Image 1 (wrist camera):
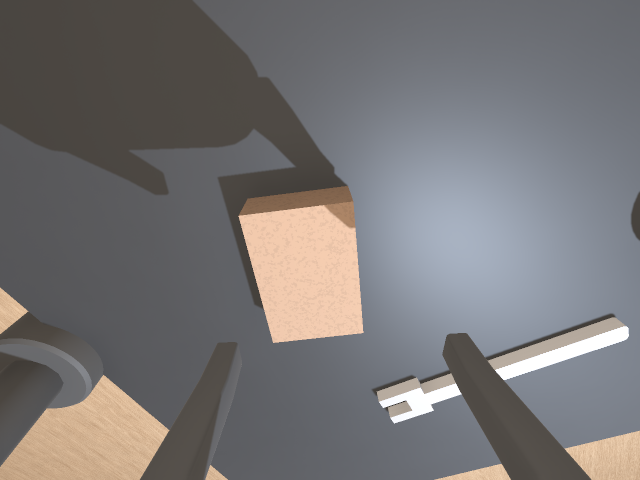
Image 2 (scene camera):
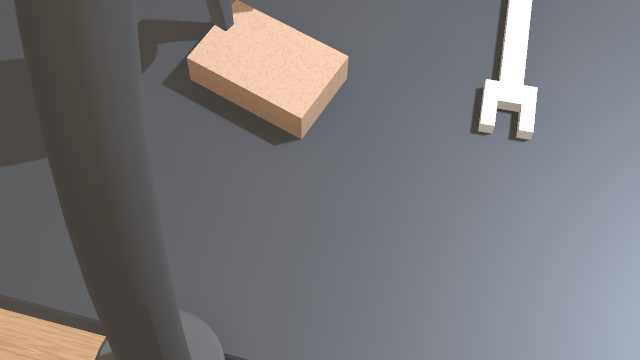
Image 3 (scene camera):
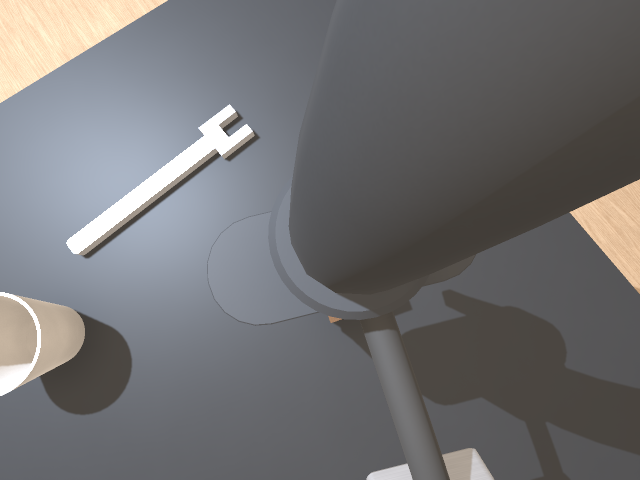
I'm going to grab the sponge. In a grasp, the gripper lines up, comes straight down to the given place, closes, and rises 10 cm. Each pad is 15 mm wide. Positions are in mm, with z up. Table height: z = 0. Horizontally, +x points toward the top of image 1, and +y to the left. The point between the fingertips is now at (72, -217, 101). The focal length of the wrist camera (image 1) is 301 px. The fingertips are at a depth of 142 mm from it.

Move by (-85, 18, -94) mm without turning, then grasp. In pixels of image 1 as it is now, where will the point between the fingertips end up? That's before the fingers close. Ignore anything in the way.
(309, 333)

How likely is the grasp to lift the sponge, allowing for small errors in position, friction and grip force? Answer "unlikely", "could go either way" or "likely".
unlikely

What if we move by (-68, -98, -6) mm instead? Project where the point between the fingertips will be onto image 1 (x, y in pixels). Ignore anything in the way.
(499, 418)

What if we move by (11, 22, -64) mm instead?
(300, 259)

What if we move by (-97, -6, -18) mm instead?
(343, 430)

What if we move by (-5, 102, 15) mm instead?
(106, 388)

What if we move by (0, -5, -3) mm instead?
(353, 344)

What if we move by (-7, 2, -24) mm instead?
(334, 324)

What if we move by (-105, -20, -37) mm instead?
(360, 410)

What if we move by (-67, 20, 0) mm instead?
(304, 433)
